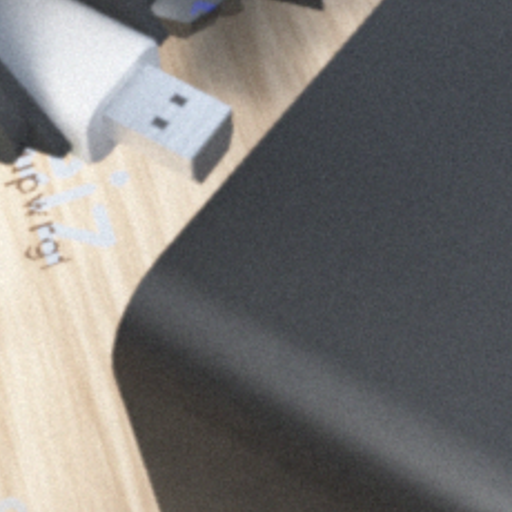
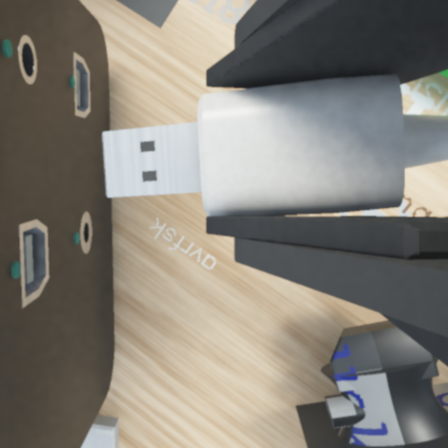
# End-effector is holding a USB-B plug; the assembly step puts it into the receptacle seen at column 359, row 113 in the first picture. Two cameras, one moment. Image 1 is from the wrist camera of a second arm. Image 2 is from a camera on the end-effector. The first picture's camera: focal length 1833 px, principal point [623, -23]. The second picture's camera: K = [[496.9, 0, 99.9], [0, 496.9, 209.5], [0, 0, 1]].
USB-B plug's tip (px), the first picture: [214, 151]
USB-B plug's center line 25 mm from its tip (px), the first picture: [30, 54]
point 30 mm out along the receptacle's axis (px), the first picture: [150, 5]
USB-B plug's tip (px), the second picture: [112, 164]
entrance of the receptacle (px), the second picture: [35, 259]
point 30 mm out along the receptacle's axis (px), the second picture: [267, 265]
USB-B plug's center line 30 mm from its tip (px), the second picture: [373, 143]
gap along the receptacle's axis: 1.09 cm
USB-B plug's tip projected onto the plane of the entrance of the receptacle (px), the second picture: [33, 166]
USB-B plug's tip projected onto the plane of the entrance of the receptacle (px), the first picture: [293, 194]

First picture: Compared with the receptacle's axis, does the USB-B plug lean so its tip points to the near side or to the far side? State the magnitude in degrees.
far side, 6.2 deg

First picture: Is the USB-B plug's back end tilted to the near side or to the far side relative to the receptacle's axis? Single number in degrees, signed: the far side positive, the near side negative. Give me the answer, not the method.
-6.2

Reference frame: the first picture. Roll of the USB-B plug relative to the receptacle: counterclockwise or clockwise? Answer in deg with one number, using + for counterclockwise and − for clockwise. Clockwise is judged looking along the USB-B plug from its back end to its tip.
-0.7

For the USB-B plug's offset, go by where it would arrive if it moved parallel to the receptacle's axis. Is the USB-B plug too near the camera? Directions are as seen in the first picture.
Yes

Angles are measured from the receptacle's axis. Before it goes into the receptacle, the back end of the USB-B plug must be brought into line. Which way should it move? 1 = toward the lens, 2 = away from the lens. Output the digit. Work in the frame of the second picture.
2

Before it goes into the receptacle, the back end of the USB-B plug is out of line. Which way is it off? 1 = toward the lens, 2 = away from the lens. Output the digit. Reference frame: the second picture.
1
